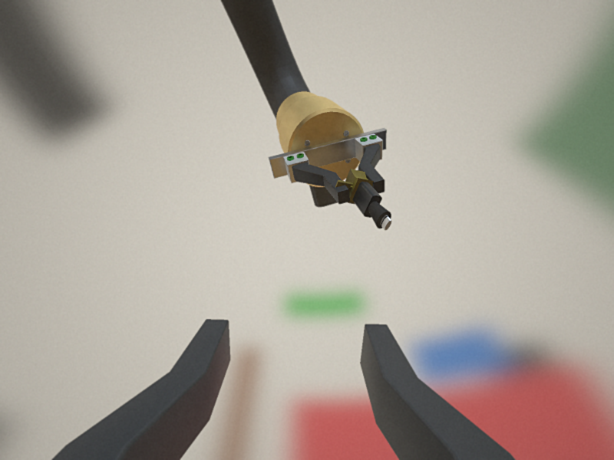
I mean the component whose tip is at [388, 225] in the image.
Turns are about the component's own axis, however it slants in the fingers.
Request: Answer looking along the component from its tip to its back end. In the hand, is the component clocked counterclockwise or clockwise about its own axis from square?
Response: Clockwise

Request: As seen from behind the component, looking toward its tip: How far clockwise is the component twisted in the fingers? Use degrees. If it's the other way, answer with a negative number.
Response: -27

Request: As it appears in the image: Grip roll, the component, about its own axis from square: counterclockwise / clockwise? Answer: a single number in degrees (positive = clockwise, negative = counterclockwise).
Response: 27

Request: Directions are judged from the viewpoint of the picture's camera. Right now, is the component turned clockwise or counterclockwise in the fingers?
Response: Clockwise
